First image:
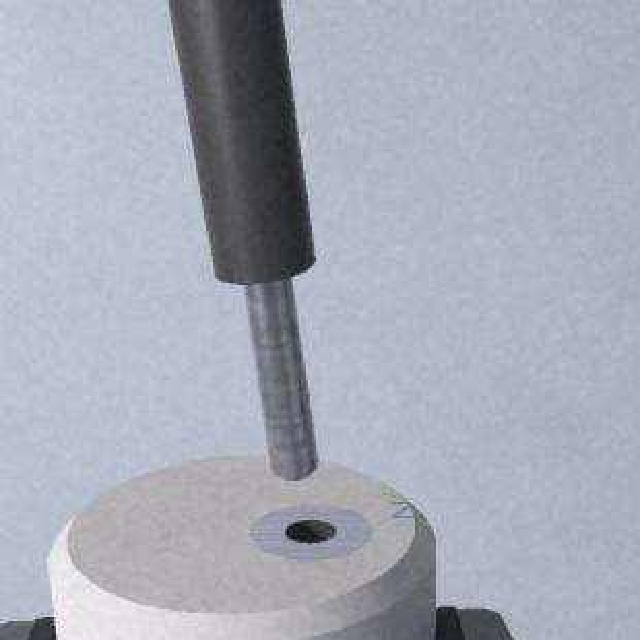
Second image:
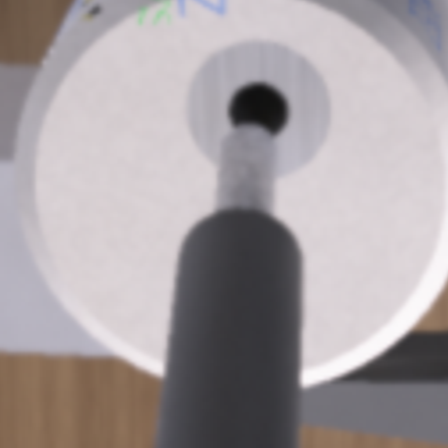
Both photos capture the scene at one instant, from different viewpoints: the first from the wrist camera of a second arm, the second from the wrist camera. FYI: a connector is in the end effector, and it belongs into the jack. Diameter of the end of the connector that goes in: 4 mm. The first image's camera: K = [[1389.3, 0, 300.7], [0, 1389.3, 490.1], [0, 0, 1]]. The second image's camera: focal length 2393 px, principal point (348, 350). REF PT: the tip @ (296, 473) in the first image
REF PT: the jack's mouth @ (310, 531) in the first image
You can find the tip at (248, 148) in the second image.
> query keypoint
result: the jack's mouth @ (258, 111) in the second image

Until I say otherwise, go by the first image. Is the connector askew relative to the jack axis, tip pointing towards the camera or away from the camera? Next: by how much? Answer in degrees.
2 degrees away

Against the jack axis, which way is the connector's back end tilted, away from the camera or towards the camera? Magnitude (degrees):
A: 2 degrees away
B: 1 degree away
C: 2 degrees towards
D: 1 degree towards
C

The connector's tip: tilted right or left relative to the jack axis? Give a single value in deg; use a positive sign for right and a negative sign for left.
6

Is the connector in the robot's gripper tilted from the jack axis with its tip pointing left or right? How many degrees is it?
6 degrees right

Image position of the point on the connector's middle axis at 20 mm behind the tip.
(261, 241)

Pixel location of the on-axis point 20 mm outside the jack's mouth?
(303, 304)

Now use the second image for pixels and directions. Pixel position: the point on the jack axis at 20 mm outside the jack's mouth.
(239, 204)

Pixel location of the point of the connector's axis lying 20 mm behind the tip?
(239, 279)

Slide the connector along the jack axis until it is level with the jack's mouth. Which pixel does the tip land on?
(253, 125)

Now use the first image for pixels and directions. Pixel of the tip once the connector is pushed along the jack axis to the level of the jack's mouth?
(298, 530)

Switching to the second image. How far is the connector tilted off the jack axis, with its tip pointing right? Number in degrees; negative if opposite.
-3
